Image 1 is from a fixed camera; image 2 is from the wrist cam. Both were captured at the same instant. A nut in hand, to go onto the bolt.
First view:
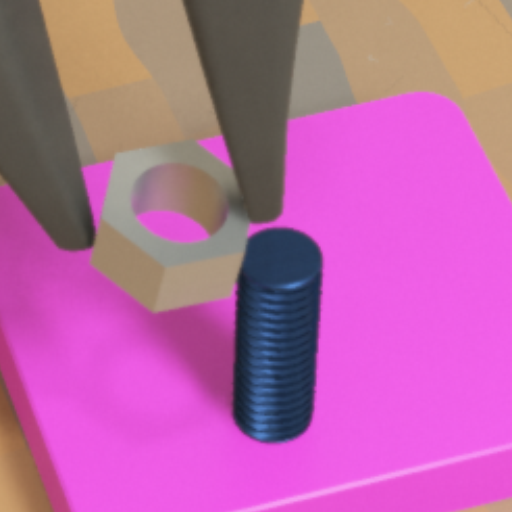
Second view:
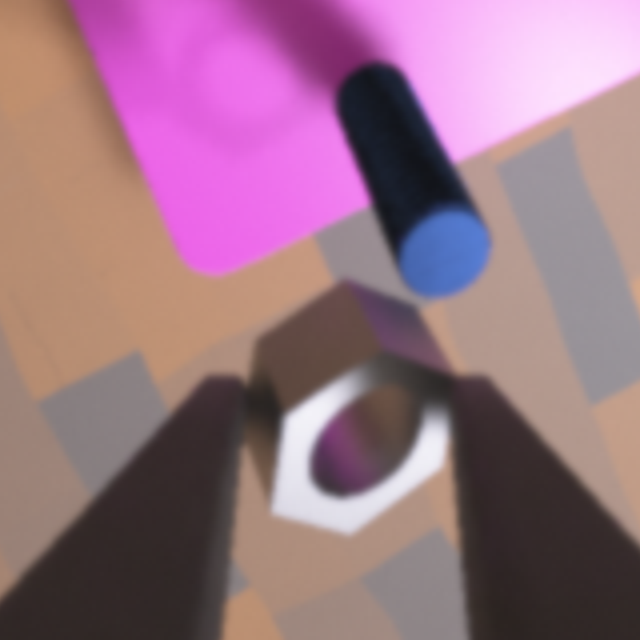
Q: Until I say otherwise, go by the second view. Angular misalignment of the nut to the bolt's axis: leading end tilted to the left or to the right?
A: Left

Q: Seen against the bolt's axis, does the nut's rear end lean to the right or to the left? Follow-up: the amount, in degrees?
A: Right, 7 deg

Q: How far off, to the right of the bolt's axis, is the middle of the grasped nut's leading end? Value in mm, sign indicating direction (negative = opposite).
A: -14

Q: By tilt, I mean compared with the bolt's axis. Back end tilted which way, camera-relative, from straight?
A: Away from the camera.

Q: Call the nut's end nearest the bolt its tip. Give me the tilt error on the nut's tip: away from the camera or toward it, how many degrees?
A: Toward the camera, 8°
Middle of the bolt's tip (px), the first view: (280,255)
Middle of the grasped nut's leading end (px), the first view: (166,249)
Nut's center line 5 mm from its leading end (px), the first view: (174,222)
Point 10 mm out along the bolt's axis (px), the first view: (283,193)
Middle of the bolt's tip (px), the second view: (445,255)
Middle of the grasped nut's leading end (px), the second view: (329,363)
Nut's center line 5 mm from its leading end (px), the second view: (350,408)
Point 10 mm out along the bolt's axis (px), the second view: (480,330)
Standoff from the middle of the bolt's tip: 5 mm
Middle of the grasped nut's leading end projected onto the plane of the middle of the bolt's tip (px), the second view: (316,320)
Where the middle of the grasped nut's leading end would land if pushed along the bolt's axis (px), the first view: (166,282)

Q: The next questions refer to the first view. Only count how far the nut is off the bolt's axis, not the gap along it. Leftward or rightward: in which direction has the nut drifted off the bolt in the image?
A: Leftward

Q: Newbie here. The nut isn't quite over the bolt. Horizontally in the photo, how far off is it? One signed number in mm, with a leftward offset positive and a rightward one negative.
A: +13 mm
